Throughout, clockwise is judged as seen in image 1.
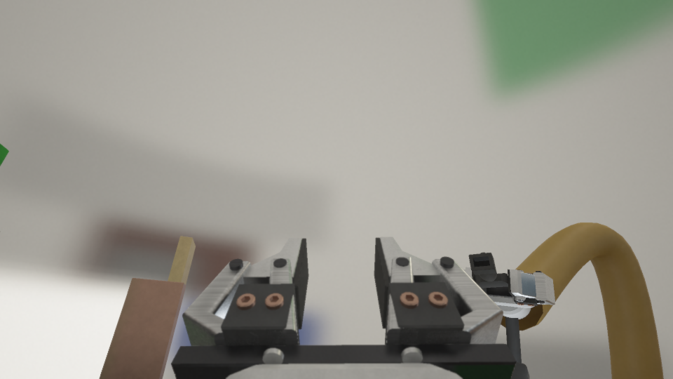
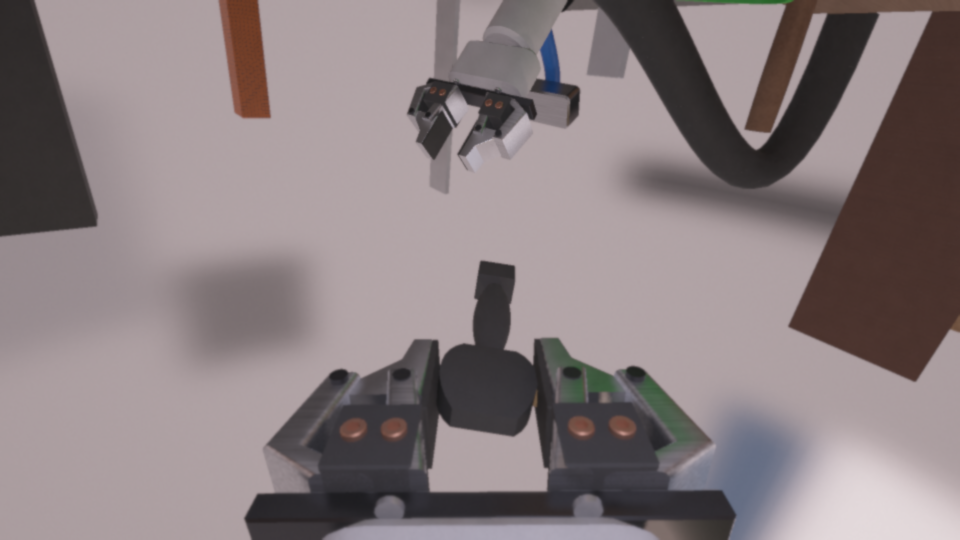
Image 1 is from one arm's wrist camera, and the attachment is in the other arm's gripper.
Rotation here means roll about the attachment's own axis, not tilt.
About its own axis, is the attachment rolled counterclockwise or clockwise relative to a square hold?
Counterclockwise
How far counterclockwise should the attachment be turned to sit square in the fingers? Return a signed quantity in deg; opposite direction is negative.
-9
